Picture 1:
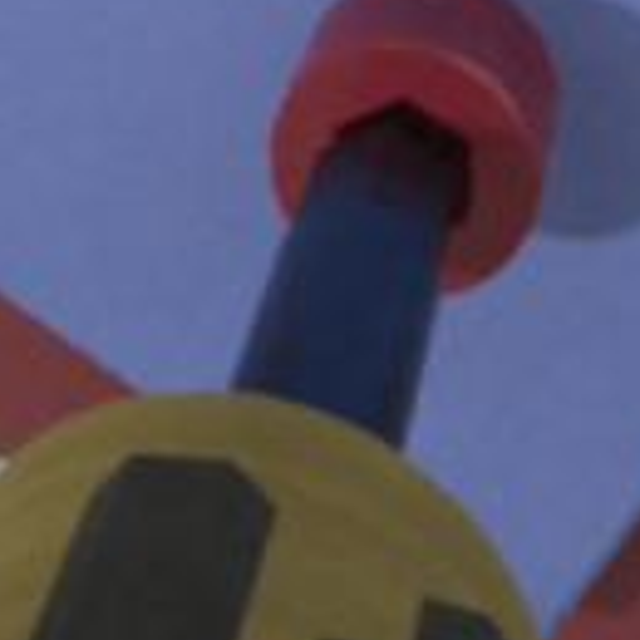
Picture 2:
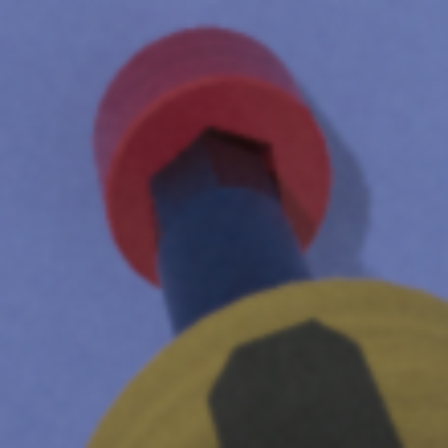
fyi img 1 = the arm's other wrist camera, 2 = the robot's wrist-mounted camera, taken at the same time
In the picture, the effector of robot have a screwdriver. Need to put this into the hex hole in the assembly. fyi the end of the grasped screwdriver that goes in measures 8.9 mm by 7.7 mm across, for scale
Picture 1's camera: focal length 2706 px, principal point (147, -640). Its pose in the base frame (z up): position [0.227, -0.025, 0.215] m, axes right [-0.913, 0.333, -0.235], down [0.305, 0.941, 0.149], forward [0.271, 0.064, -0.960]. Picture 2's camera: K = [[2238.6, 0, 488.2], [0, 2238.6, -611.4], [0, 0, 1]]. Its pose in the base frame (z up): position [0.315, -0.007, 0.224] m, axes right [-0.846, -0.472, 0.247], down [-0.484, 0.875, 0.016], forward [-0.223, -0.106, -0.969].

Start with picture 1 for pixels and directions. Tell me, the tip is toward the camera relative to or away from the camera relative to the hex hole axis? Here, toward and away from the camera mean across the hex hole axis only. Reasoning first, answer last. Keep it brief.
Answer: Picture 1: tip at (383, 193), hex hole at (401, 173)
Picture 2: tip at (207, 196), hex hole at (220, 190)
Let g be the gap along the axis, d the offset away from picture 1's camera, and s the offset to the right in picture 1
s ≈ -0.6 mm
In picture 1 it looks 1.4 mm out along the axis: 0.45 g + 0.89 d = 1.4
In picture 2 it looks -1.0 mm across the axis (right is positive): -1.0 d + 0.09 s = -1.0
Solving: g = 1.2 mm, d = 0.9 mm
Answer: away

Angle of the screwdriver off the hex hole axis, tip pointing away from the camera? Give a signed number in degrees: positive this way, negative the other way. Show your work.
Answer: Tip at (383, 193)
30 mm back along its center line: (293, 492)
If it were straight, that would be at (283, 485)
The difference has a component of 3.2 px away from the camera
At about 19.58 px/mm, that's 3.2 / 19.58 = 0.2 mm
Its rear end leans asin(0.2 / 30) = 0° that way
Answer: 0

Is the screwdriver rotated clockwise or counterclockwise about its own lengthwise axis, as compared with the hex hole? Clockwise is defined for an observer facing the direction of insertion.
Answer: clockwise

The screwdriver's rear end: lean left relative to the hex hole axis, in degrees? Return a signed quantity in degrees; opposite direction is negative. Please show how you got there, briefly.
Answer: Tip at (383, 193)
30 mm back along its center line: (293, 492)
If it were straight, that would be at (283, 485)
The difference has a component of 11.5 px right
At about 22.27 px/mm, that's 11.5 / 22.27 = 0.5 mm
Its rear end leans asin(0.5 / 30) = 1° that way, so its tip points left
Answer: -1

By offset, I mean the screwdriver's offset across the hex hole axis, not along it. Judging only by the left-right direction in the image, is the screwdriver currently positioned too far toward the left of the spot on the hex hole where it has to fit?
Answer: Yes
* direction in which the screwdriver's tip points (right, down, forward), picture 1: [0.22, -0.16, 0.96]
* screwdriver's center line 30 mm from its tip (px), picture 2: (276, 404)
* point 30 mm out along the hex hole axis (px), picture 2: (290, 384)
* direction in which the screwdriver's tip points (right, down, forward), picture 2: [-0.25, -0.03, 0.97]
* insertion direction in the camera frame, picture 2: [-0.25, -0.02, 0.97]
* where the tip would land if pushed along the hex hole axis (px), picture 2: (204, 189)
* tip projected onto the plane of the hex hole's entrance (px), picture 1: (386, 183)

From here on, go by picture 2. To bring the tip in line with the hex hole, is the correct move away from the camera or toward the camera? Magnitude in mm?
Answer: away, 0.5 mm

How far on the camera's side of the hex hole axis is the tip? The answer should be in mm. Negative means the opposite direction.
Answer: +0.5
